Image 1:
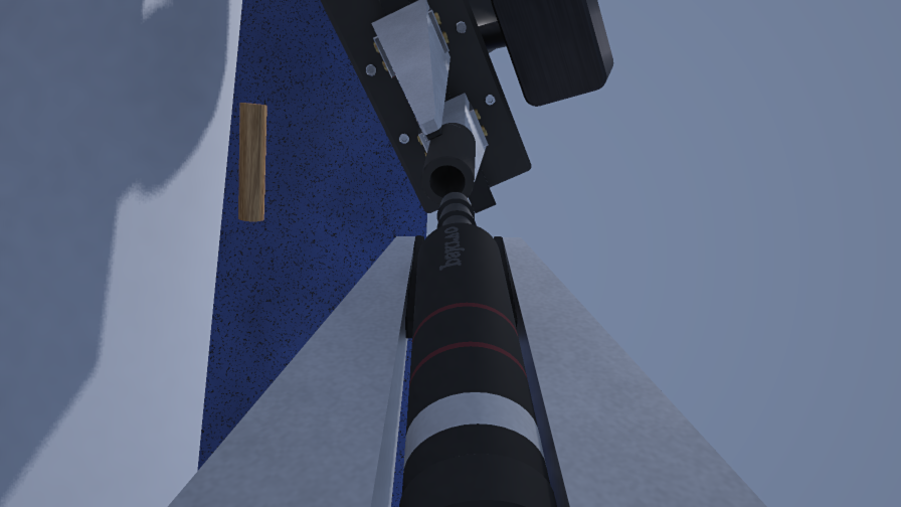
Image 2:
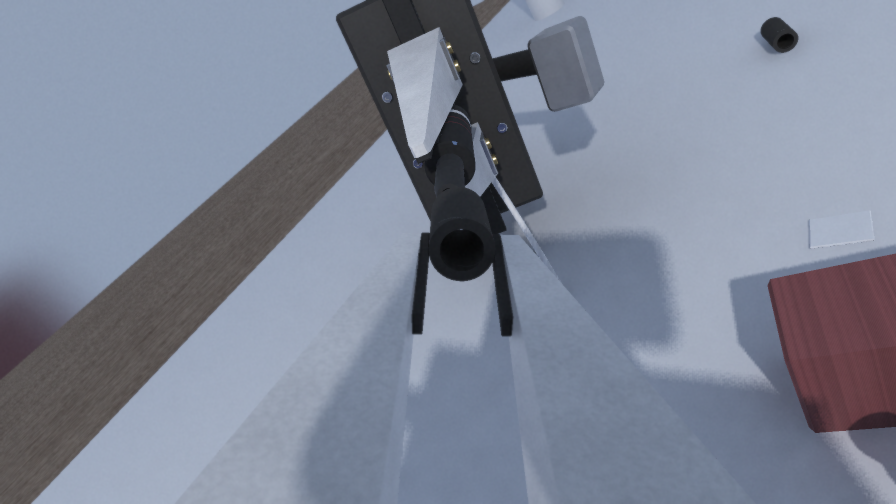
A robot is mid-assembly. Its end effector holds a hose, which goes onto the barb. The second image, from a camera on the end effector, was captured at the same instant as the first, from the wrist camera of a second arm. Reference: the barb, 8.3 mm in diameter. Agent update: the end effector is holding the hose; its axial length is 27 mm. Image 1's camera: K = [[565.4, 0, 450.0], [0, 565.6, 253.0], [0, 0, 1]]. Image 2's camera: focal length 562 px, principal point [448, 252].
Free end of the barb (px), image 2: [449, 195]
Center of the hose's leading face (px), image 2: [458, 213]
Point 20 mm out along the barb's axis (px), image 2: [448, 224]
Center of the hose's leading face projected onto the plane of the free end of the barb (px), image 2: [458, 198]
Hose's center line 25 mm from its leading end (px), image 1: [452, 147]
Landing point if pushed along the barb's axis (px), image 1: [448, 197]
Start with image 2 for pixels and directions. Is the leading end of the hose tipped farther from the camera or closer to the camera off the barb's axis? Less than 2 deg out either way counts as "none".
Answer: Farther
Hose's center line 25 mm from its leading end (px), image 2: [461, 247]
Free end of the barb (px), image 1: [455, 205]
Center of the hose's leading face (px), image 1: [447, 182]
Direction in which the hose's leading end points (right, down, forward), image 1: [-0.05, 0.50, -0.87]
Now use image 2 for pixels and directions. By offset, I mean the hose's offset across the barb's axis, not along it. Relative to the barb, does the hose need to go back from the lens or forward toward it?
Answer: Forward toward the lens, 0.8 mm.
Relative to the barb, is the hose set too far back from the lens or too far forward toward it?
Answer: Too far back from the lens, 0.8 mm.
